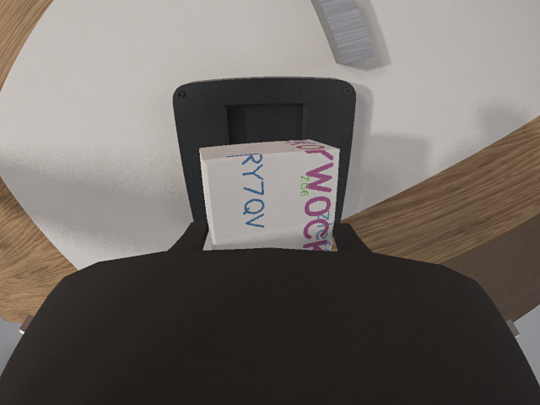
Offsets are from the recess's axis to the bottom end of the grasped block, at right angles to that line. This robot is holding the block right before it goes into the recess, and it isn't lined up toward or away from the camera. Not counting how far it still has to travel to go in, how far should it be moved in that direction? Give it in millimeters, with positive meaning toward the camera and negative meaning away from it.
+3 mm
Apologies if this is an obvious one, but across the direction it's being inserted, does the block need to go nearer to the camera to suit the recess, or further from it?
nearer
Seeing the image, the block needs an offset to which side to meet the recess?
The right
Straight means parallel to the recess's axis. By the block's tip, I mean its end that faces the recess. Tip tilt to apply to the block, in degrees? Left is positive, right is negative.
-17°
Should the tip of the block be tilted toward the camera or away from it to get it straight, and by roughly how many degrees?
Toward the camera, 11°
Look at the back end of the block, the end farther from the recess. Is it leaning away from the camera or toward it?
Toward it
